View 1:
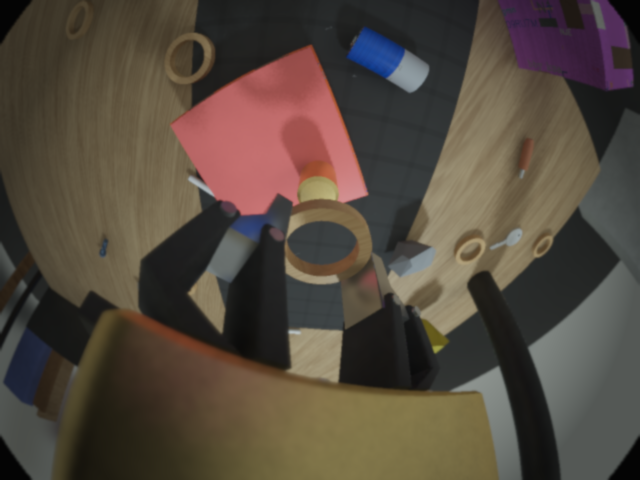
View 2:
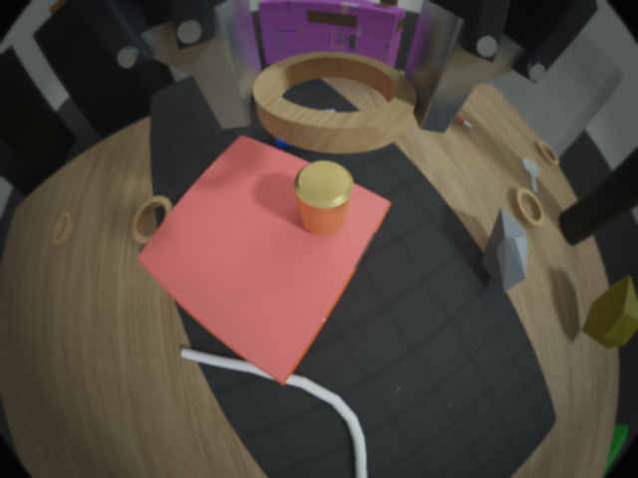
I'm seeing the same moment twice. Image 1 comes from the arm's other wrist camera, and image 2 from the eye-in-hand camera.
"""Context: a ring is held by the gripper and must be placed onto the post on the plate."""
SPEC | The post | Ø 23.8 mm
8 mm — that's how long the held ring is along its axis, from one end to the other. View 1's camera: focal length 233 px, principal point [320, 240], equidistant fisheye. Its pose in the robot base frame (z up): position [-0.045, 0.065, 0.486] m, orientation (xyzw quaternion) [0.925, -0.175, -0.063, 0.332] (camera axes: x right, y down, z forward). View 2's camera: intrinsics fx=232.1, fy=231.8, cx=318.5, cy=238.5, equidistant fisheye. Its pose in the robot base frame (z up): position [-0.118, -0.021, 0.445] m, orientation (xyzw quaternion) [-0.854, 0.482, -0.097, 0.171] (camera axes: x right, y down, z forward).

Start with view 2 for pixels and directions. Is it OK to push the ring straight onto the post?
Yes. It's lined up and straight, so guide it straight on.
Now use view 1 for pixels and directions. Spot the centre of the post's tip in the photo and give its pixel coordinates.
[317, 197]
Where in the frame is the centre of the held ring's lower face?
[321, 240]
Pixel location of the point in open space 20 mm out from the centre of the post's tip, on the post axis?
[317, 216]
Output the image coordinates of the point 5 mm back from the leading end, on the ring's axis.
[321, 247]
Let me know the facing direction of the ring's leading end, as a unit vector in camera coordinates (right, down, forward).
[0.00, -0.64, 0.77]
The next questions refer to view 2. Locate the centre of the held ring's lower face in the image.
[334, 101]
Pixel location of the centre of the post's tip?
[323, 179]
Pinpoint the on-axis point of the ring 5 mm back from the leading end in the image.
[335, 86]
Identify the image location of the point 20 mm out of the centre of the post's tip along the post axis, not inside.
[324, 143]
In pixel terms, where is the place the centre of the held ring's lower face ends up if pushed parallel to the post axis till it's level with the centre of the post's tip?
[329, 179]
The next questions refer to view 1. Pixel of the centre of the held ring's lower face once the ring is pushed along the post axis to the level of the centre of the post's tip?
[321, 198]
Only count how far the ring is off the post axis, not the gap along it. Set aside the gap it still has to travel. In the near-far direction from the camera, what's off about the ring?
It's too far from the camera.
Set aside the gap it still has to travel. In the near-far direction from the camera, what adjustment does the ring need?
Move it nearer the camera.
